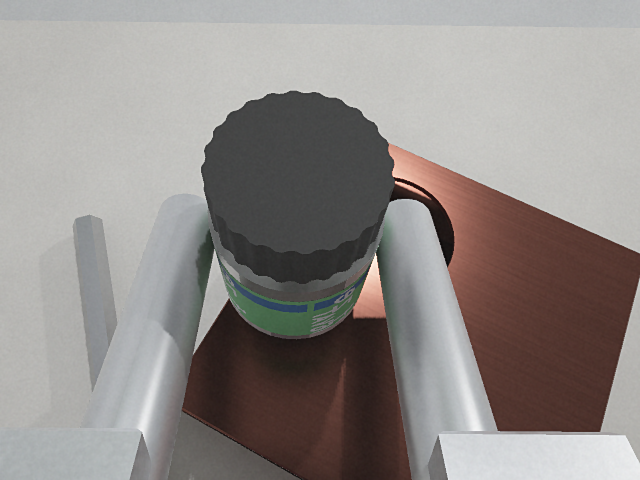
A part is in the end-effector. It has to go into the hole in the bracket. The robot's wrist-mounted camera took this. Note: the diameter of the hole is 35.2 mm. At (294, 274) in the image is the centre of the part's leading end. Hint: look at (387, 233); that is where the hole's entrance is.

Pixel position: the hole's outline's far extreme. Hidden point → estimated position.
(397, 177)
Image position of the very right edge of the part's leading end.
(352, 287)
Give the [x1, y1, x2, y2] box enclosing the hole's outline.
[320, 176, 454, 296]
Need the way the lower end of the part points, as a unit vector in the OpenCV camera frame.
[-0.05, 0.44, 0.90]
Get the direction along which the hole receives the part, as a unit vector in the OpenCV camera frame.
[-0.04, 0.44, 0.90]
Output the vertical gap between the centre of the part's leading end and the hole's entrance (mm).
7.4
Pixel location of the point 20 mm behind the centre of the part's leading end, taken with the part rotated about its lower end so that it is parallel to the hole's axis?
(294, 237)
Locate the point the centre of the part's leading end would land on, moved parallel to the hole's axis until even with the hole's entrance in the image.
(294, 285)
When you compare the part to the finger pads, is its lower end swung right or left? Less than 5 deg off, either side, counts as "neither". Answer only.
neither
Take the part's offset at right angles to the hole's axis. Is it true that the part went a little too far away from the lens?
No
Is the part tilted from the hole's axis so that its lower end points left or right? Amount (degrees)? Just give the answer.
0.5 deg left
